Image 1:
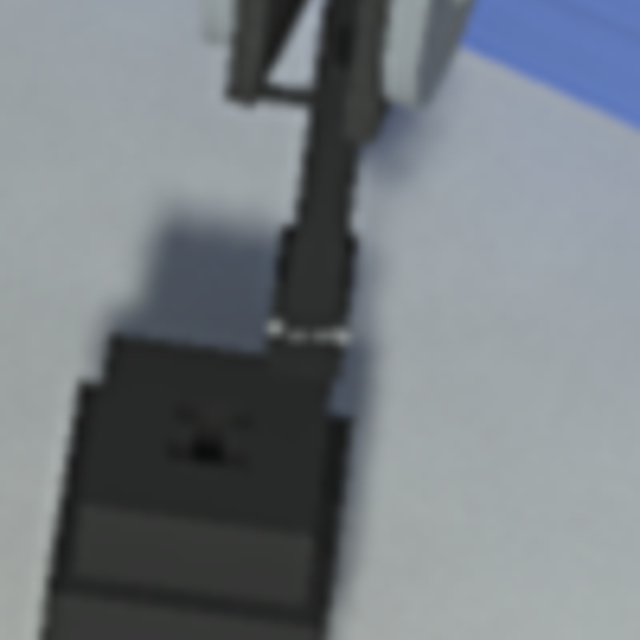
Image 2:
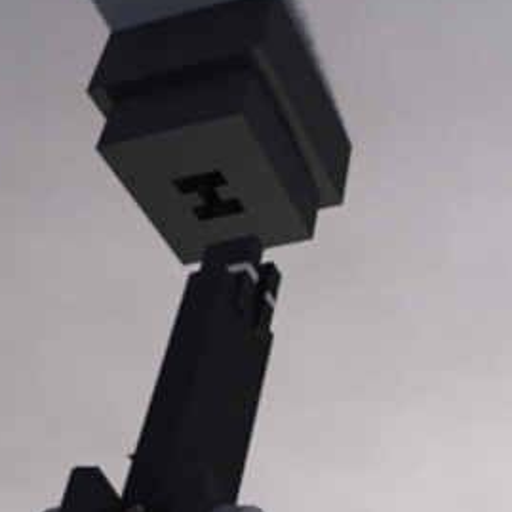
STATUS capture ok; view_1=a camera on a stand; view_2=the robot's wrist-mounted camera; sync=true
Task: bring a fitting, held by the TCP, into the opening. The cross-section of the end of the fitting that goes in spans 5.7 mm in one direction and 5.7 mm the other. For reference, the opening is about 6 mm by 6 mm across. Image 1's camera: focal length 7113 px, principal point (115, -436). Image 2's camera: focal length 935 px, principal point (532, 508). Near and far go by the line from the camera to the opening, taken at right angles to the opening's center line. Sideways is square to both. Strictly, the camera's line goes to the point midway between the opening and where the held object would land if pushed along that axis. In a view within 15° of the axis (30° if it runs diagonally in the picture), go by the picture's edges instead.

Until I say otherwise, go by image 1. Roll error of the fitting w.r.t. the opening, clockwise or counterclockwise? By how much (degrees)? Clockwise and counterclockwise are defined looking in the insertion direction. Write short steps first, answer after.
Across its tip, its midline runs from (265, 346) to (343, 355)
Matched to the opening, that would run from (265, 345) to (343, 356)
So it's rolled about 1° counterclockwise
=> Counterclockwise, 1°
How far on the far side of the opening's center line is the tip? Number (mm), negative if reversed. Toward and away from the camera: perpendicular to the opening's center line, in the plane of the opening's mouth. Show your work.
Image 1: tip at (304, 351), opening at (209, 433)
Image 2: tip at (245, 259), opening at (209, 196)
Let g be the gap along the axis, d the offset away from image 1's camera, and s the offset to the right in image 1
s ≈ 6.1 mm
In image 1 it looks 6.8 mm out along the axis: 0.66 g + 0.75 d - 0.01 s = 6.8
In image 2 it looks 4.8 mm out along the axis: 0.68 g - 0.55 d - 0.49 s = 4.8
Solving: g = 11.0 mm, d = -0.5 mm
=> -0.5
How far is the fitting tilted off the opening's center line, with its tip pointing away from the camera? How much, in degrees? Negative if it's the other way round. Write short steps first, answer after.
Tip at (304, 351)
30 mm back along its center line: (344, 55)
If it were straight, that would be at (343, 64)
The difference has a component of 9.1 px away from the camera
At about 10.15 px/mm, that's 9.1 / 10.15 = 0.9 mm
Its back end leans asin(0.9 / 30) = 2° that way, so its tip points toward the camera
=> -2
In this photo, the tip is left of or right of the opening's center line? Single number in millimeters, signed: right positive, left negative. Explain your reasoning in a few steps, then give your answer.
Tip at (304, 351), opening at (209, 433)
Gap along the axis ≈ 11.0 mm
Pushed straight in, it lands at (290, 450)
Its miss has a component of 82.6 px right
Scale that way ≈ 13.52 px/mm
Offset = 82.6 / 13.52 = 6.1 mm
=> 6.1
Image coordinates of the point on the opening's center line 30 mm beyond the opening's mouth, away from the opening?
(244, 154)
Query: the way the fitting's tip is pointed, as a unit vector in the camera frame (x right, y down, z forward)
[-0.08, 0.76, 0.64]
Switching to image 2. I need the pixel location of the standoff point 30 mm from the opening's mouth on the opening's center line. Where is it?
(151, 406)
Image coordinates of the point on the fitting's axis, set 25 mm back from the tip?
(196, 447)
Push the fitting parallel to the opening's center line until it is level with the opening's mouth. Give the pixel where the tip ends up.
(261, 189)
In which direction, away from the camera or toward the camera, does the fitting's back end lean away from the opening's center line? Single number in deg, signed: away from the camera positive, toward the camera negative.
-1
